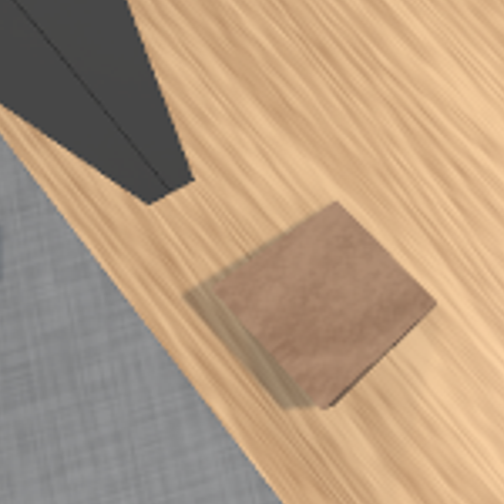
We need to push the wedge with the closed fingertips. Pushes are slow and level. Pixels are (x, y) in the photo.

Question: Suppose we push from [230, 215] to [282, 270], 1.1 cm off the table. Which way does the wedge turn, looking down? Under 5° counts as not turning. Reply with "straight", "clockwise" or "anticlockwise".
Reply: straight
